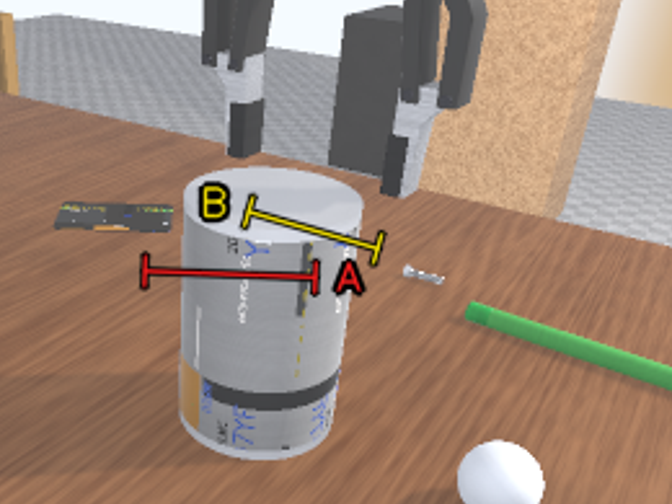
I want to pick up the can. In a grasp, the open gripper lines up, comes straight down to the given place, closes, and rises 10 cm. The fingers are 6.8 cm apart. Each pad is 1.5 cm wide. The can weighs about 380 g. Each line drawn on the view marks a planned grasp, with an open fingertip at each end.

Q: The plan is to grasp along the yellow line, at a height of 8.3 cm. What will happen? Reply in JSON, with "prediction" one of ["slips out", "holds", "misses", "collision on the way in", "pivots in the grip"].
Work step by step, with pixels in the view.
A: Open fingertips: (248, 211) and (377, 248)
Way in: clear.
The fingers overlap it by 2.7 cm from their tips.
They meet a corner or a slope.
That's too steep for friction to hold.
Answer: {"prediction": "slips out"}
